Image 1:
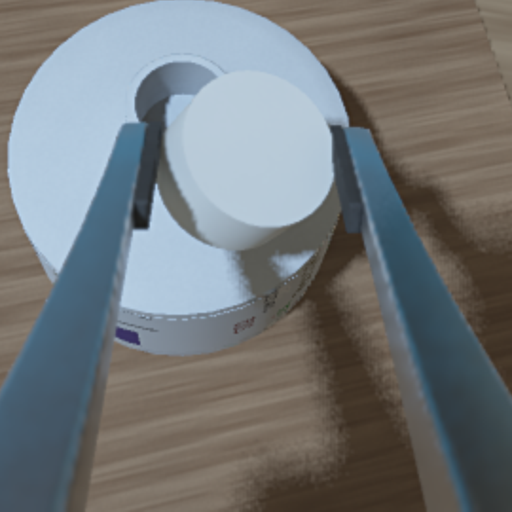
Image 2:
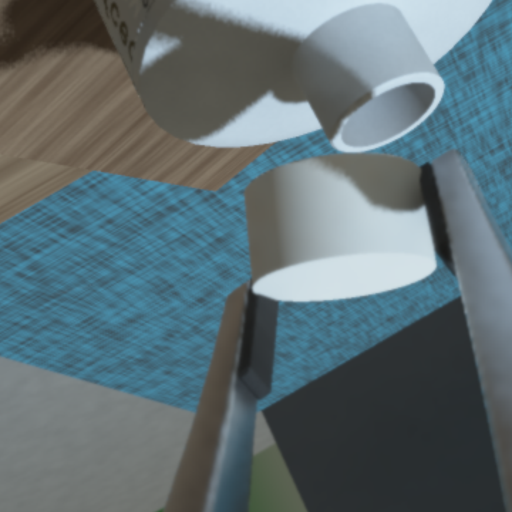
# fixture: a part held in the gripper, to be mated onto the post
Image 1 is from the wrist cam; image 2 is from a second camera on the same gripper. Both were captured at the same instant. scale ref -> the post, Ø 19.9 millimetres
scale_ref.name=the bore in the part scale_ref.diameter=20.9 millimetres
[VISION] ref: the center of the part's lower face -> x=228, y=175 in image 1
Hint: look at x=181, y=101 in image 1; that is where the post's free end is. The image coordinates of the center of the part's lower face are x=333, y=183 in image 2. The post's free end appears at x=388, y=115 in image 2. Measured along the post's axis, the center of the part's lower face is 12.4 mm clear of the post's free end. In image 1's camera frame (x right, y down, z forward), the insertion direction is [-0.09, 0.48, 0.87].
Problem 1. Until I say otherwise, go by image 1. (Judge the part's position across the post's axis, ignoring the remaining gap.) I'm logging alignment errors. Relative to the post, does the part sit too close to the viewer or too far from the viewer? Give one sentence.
It sits too close to the viewer.

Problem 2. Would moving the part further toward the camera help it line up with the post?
No

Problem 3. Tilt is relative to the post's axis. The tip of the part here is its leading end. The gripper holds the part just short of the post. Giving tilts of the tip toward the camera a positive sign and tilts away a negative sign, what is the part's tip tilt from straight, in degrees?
-2°

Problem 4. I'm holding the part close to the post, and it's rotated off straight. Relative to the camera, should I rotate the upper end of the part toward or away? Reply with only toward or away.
away

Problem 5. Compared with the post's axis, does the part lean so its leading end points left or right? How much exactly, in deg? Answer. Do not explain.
left, 20 degrees

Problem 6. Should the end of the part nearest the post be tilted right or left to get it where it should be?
right
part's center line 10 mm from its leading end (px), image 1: x=253, y=153
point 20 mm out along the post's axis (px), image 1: x=178, y=46
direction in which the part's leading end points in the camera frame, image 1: [-0.43, 0.42, 0.80]
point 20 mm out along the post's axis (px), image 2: x=450, y=222
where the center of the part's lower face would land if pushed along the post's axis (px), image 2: x=295, y=111
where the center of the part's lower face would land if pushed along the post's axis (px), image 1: x=226, y=202

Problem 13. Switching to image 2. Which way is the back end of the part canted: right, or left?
It's canted left.

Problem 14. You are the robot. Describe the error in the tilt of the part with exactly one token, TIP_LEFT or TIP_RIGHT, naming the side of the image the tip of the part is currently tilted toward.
TIP_RIGHT

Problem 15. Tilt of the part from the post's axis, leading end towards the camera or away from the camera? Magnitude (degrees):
towards, 2 degrees

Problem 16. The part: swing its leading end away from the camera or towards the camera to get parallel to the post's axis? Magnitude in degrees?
away, 2 degrees
